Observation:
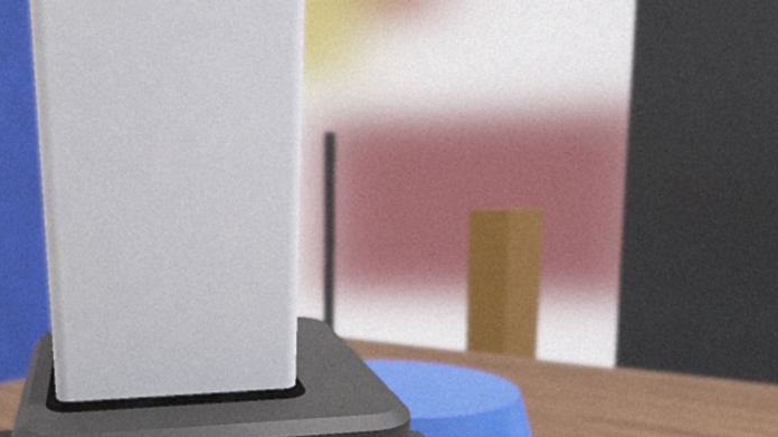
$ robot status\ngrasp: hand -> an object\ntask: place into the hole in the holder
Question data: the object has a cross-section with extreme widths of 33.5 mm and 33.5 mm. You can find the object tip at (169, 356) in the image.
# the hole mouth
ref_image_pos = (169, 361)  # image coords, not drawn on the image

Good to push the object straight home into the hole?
Yes. It's lined up and straight, so push it straight in.
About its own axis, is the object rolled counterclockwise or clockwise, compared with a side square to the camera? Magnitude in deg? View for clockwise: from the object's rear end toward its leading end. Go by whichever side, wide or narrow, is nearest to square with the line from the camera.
4° counterclockwise
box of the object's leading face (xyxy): [55, 321, 298, 404]
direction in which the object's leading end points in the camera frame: [0.00, 0.96, 0.28]
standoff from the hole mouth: 0.7 mm
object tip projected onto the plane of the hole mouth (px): (169, 361)
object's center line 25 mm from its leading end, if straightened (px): (165, 198)
